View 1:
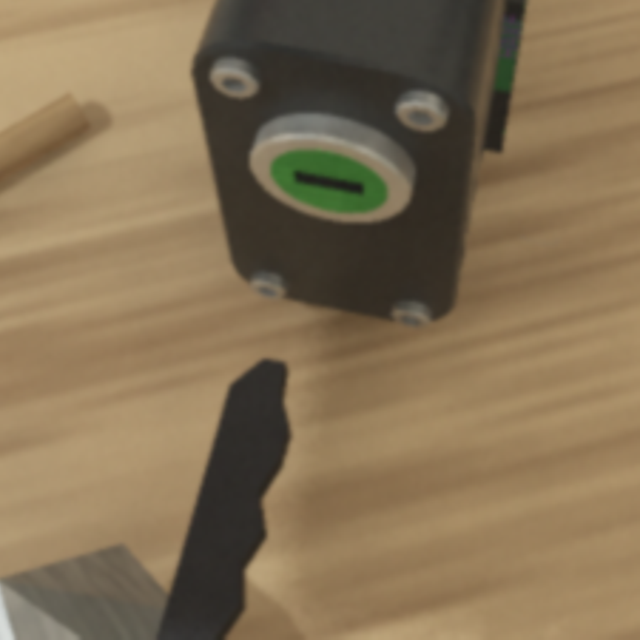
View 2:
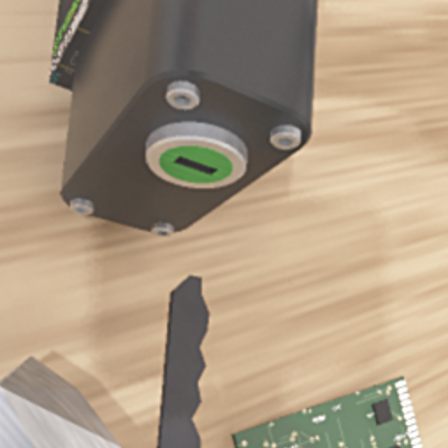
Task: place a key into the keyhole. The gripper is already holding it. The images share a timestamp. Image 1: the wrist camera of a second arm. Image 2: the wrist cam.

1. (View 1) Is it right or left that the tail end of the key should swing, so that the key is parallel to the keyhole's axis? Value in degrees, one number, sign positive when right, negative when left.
0
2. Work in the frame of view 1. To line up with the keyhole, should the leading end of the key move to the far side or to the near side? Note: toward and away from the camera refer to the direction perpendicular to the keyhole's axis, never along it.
far side
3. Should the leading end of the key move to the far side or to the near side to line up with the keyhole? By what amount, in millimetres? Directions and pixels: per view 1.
far side, 3 mm
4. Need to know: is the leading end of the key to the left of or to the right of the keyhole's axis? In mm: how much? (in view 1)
0 mm
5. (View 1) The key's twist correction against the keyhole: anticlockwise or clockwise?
The twist correction is clockwise.
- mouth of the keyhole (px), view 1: (329, 182)
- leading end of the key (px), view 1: (276, 364)
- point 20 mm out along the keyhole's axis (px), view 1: (282, 360)
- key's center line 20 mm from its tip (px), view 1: (216, 589)
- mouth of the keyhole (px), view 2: (195, 165)
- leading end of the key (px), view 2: (193, 277)
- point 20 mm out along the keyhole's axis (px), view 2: (187, 273)
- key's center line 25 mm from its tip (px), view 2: (182, 425)
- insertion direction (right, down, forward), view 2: [0.07, -0.98, 0.17]
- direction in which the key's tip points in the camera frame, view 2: [0.07, -0.98, 0.17]
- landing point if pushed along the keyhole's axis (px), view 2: (203, 159)
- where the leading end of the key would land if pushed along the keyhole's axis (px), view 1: (328, 169)
